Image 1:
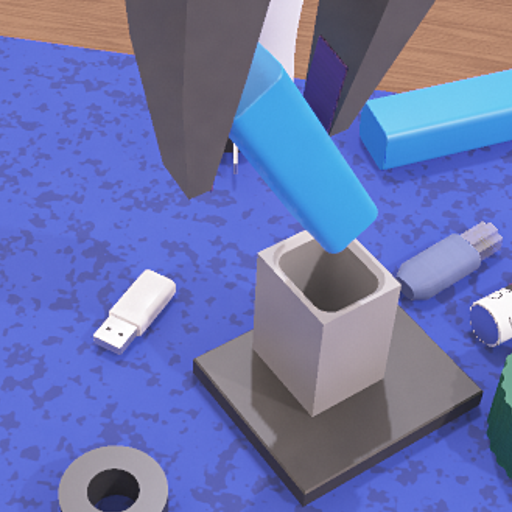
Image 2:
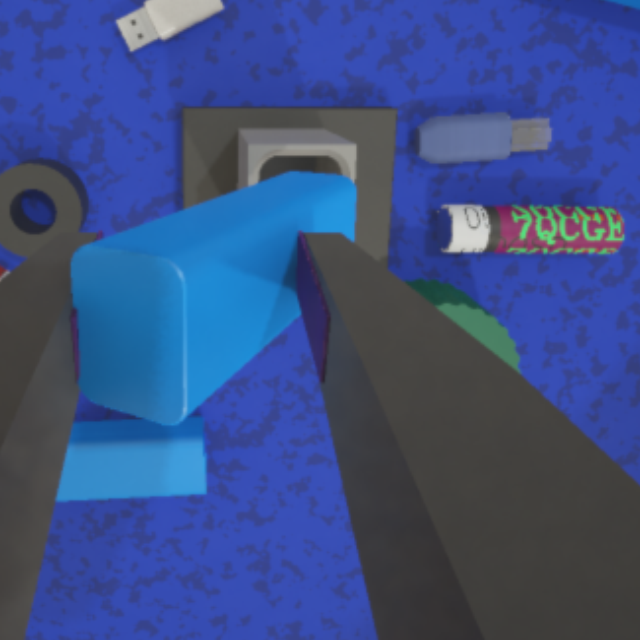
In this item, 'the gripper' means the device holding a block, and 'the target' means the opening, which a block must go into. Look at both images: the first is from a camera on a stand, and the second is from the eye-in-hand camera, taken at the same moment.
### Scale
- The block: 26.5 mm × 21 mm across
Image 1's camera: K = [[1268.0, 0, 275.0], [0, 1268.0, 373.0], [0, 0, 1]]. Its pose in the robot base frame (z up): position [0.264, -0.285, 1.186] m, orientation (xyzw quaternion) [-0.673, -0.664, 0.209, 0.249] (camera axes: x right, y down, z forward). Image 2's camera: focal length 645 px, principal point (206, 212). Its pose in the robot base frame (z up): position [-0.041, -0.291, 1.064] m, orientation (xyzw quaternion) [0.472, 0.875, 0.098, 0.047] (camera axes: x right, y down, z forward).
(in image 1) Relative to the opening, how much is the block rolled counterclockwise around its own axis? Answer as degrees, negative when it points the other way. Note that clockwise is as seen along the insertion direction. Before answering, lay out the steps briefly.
Across its leading end, its midline runs from (309, 233) to (357, 188)
Matched to the opening, that would run from (309, 233) to (357, 188)
So it's rolled about 0°
Answer: 0

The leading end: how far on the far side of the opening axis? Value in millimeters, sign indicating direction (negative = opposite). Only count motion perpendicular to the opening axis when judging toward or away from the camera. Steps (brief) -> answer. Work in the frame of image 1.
Image 1: leading end at (333, 211), opening at (328, 268)
Image 2: leading end at (315, 222), opening at (300, 206)
Let g be the gap along the axis, d the offset away from image 1's camera, and s the offset to the right in image 1
s ≈ -0.8 mm
In image 1 it looks 18.4 mm out along the axis: 0.68 g + 0.73 d = 18.4
In image 2 it looks 0.7 mm across the axis (right is positive): 0.98 d + 0.2 s = 0.7
Solving: g = 26.1 mm, d = 0.9 mm
Answer: 0.9

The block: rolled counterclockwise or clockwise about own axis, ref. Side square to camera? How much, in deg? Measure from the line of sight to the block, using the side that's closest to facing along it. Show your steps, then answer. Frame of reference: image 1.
Across its leading end, its midline runs from (309, 233) to (357, 188)
Square to the camera, that would run from (307, 230) to (360, 191)
So it's rolled about 7° counterclockwise
Answer: 7° counterclockwise

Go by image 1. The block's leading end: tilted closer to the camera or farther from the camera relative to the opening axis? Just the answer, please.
Farther

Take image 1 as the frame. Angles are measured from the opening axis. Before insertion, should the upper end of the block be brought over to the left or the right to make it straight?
right
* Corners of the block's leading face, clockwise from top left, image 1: (285, 208), (333, 164), (383, 213), (333, 259)
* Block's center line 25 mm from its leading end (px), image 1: (307, 175)
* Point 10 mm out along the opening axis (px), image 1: (331, 248)
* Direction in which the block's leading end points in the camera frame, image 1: [0.36, 0.32, 0.88]
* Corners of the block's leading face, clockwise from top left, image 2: (280, 170), (357, 176), (352, 276), (277, 265)
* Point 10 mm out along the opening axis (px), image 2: (305, 213)
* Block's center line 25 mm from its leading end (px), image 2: (278, 244)
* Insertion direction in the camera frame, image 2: [-0.01, -0.22, 0.98]
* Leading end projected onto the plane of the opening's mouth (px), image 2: (300, 202)
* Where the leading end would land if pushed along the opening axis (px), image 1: (326, 266)
